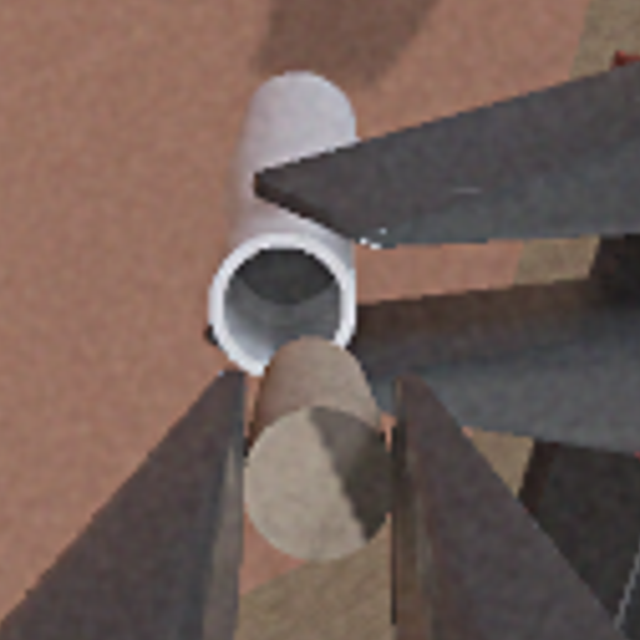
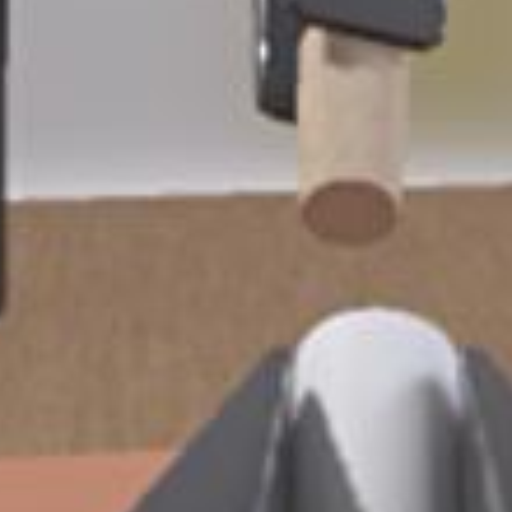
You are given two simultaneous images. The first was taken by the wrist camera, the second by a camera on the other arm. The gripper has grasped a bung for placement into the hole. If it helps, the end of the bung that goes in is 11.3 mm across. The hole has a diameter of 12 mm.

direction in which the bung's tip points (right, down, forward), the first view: [-0.03, 0.00, 1.00]
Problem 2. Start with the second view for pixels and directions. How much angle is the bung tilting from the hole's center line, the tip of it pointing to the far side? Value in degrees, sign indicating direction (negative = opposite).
+2
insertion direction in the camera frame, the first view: [0.00, 0.00, 1.00]
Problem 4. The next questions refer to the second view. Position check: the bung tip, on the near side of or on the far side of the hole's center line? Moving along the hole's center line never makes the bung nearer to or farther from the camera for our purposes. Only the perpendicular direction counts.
near side
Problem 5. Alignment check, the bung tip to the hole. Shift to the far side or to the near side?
far side
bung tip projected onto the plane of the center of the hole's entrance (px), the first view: [313, 343]
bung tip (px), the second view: [349, 213]
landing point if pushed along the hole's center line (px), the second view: [347, 335]
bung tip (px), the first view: [312, 390]
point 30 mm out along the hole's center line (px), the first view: [275, 401]
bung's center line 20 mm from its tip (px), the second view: [353, 76]
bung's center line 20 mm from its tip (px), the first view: [318, 468]
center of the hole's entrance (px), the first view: [283, 306]
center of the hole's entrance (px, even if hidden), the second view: [376, 365]
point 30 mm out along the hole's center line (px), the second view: [376, 141]
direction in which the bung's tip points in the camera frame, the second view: [-0.01, 0.56, -0.83]
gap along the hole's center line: 15.3 mm
